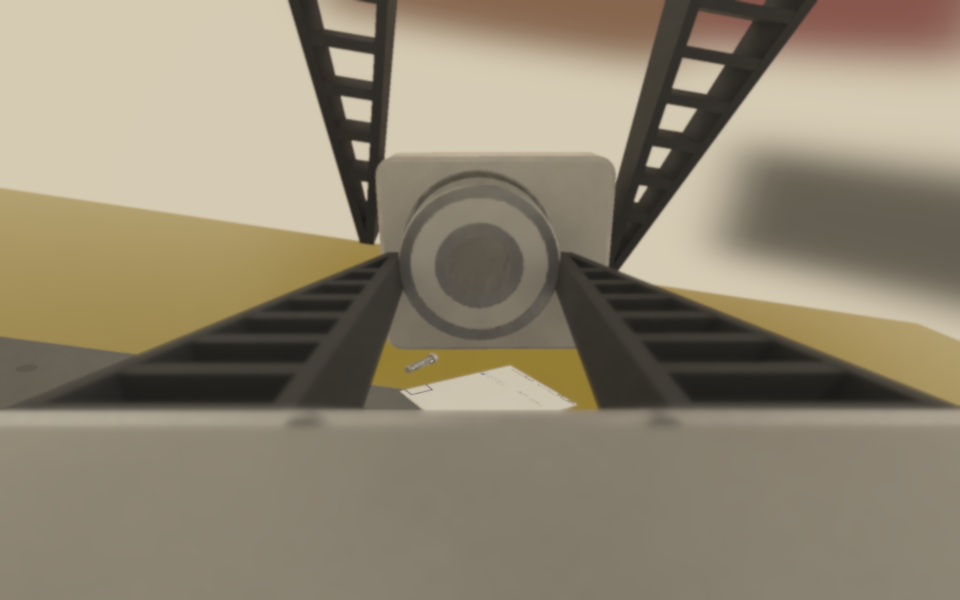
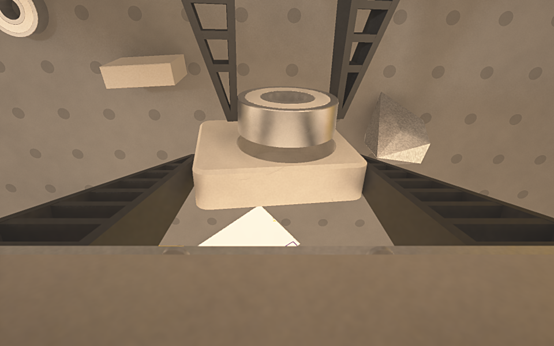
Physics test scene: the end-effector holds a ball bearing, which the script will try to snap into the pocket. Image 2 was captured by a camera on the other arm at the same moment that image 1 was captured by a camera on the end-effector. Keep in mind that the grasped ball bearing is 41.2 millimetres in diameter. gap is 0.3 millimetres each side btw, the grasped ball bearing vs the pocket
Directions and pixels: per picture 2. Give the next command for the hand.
It's lined up and straight, so slide it straight in.
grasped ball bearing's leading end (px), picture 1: (478, 252)
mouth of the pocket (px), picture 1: (478, 246)
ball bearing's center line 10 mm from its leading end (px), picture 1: (479, 262)
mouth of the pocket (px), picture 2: (286, 141)
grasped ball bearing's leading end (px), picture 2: (286, 128)
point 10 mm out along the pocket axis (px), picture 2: (287, 119)
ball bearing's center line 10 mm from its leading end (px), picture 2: (287, 106)
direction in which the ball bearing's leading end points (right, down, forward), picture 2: [-0.02, 0.89, 0.46]
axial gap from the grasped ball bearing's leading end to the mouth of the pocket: 5.7 mm
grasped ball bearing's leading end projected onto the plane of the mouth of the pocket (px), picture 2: (285, 141)
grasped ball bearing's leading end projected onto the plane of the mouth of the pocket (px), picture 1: (478, 247)
